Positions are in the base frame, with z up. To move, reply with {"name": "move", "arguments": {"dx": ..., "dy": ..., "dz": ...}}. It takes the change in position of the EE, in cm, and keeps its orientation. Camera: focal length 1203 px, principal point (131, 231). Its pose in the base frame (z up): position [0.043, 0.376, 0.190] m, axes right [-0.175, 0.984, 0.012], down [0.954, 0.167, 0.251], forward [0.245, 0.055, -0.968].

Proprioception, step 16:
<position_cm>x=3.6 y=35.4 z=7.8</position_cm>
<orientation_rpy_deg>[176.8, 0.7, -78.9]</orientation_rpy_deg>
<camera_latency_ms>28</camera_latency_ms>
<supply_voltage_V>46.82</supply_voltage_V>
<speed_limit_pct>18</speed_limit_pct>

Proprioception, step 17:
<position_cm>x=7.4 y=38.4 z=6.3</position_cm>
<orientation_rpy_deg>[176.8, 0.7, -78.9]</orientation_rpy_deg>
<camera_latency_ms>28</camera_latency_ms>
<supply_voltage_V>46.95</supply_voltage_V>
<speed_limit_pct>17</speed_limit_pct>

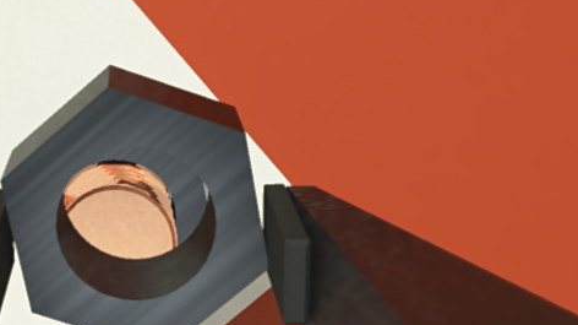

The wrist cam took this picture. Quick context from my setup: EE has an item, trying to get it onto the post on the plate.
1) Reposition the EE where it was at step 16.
{"name": "move", "arguments": {"dx": -3.8, "dy": -3.0, "dz": 1.5}}

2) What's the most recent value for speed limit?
17%

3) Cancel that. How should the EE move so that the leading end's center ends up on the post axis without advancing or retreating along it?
{"name": "move", "arguments": {"dx": 1.0, "dy": -0.1, "dz": 0.0}}
